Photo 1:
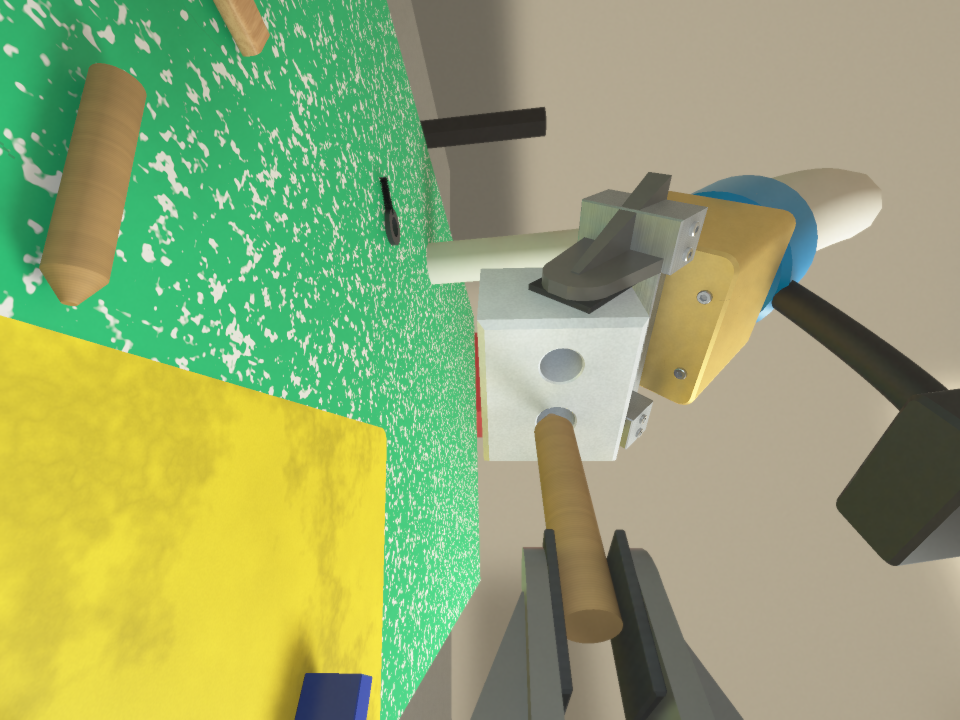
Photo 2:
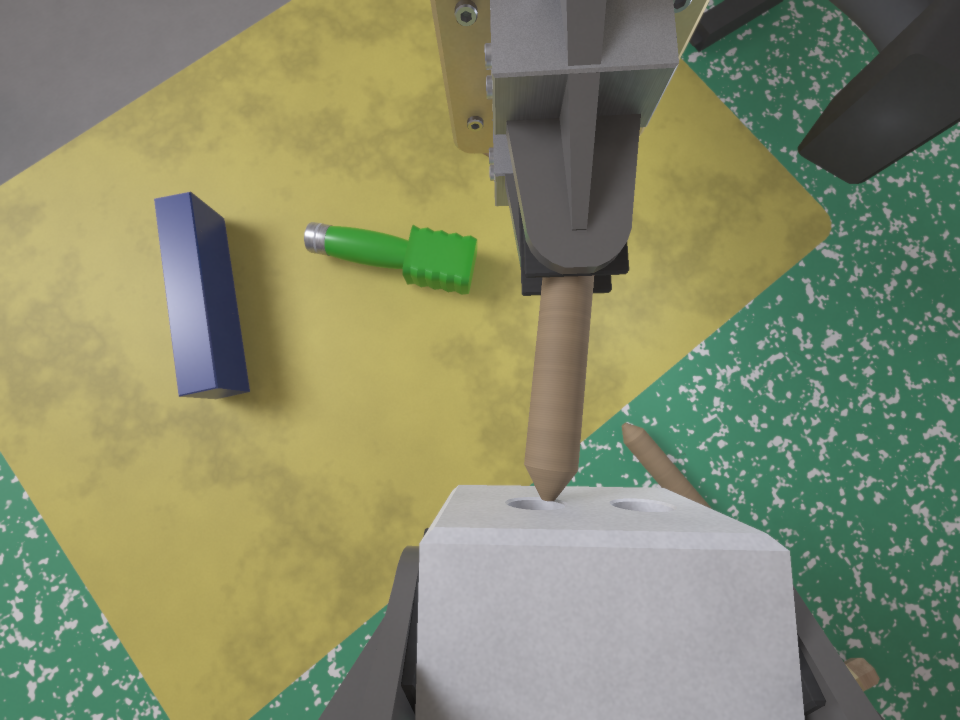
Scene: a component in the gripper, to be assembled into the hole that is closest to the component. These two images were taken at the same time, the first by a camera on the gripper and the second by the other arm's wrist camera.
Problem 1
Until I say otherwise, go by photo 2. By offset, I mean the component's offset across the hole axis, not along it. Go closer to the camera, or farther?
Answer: Closer.

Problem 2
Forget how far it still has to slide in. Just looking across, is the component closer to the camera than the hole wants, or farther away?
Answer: farther away

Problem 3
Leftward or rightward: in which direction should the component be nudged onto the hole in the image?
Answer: Leftward

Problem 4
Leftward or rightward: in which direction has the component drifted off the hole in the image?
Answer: Rightward

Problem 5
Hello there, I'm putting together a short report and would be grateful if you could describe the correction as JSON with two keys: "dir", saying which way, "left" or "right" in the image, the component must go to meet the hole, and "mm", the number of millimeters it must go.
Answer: {"dir": "left", "mm": 2.5}

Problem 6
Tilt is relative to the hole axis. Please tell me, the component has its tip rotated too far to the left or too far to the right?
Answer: Too far to the left.

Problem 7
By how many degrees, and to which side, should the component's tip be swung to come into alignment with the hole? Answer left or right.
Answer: 6 degrees, right
